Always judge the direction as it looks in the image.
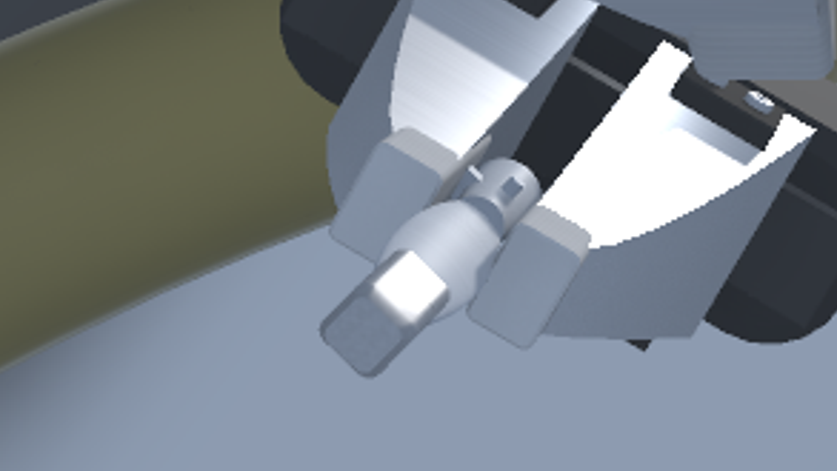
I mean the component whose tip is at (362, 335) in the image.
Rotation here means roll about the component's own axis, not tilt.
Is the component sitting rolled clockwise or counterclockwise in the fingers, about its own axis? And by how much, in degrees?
14° clockwise
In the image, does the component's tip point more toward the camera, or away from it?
toward
